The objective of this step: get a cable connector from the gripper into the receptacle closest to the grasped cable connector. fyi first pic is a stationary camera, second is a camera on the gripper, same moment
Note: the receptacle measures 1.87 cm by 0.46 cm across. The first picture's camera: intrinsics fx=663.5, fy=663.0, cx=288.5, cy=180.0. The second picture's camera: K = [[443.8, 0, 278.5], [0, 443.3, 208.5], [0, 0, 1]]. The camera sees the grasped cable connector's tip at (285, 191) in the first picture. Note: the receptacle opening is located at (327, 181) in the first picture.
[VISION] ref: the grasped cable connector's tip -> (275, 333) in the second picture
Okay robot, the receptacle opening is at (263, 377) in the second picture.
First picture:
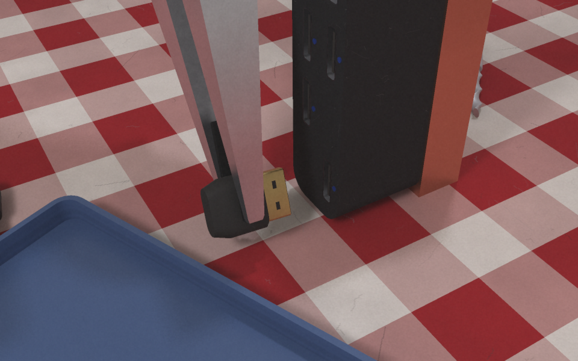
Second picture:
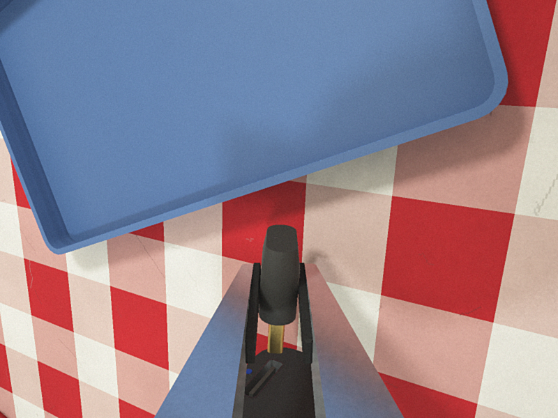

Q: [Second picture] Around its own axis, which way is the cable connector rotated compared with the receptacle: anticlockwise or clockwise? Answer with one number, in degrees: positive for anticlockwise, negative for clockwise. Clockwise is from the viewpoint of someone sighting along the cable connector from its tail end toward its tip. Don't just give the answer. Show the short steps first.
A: Across its tip, its midline runs from (268, 333) to (282, 333)
Matched to the receptacle, that would run from (268, 331) to (281, 335)
So it's rolled about 27° anticlockwise
Answer: 27
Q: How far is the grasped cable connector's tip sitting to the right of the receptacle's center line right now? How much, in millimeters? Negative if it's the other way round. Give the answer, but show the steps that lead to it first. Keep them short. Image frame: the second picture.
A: Tip at (275, 333), receptacle at (263, 377)
Gap along the axis ≈ 16.4 mm
Pushed straight in, it lands at (273, 380)
Its miss has a component of 10.2 px to the right
Scale that way ≈ 3.27 px/mm
Offset = 10.2 / 3.27 = 3.1 mm
Answer: 3.1
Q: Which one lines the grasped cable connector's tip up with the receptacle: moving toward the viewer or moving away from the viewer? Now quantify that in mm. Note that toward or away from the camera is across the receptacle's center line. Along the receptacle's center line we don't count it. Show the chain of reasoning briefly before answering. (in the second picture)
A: The second picture: tip at (275, 333), receptacle at (263, 377)
The first picture: tip at (285, 191), receptacle at (327, 181)
Let g be the gap along the axis, d the offset away from the second picture's camera, and s the offset to the right in the second picture
s ≈ 3.1 mm
In the second picture it looks 12.2 mm out along the axis: 0.8 g + 0.6 d - 0.01 s = 12.2
In the first picture it looks -2.2 mm across the axis (down is positive): 0.95 d - 0.3 s = -2.2
Solving: g = 16.3 mm, d = -1.3 mm
Answer: 1.3 mm away
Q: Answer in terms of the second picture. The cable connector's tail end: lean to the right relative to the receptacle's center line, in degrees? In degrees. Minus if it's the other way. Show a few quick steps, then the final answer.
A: Tip at (275, 333)
30 mm back along its center line: (281, 241)
If it were straight, that would be at (279, 237)
The difference has a component of 1.9 px to the right
At about 3.66 px/mm, that's 1.9 / 3.66 = 0.5 mm
Its tail end leans asin(0.5 / 30) = 1° that way, so its tip points to the left
Answer: 1
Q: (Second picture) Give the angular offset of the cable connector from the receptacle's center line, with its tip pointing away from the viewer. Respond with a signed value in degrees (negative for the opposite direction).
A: 4
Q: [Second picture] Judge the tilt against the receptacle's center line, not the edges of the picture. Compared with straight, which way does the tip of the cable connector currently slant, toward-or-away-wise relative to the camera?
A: Away from the camera
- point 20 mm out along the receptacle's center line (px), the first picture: (281, 198)
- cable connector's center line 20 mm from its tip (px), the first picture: (236, 205)
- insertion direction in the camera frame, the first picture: [0.86, -0.32, 0.39]
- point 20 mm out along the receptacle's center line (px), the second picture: (265, 319)
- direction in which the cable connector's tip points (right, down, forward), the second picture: [-0.06, 0.93, 0.35]
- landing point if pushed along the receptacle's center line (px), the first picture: (322, 176)
